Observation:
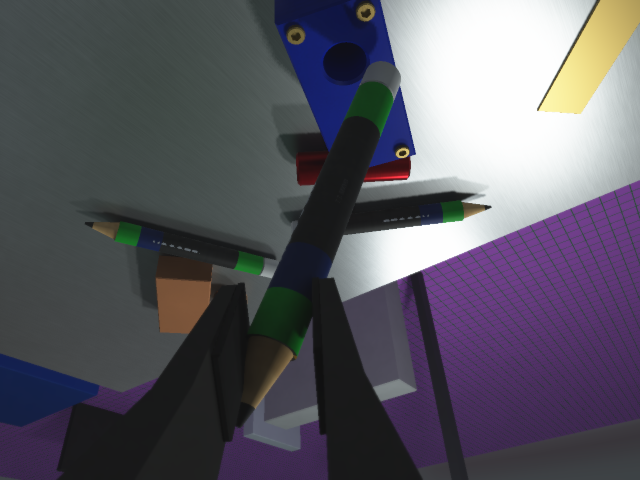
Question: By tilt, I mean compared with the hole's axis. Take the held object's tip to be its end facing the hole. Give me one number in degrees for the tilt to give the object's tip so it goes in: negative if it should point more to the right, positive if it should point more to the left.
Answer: +22°

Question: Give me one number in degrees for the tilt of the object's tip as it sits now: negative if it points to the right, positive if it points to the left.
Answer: -22°

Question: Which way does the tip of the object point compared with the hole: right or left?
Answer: Right

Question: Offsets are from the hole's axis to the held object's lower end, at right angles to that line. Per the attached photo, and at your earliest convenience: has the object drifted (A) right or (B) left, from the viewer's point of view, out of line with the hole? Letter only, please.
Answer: A

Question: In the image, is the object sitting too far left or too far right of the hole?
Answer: Right
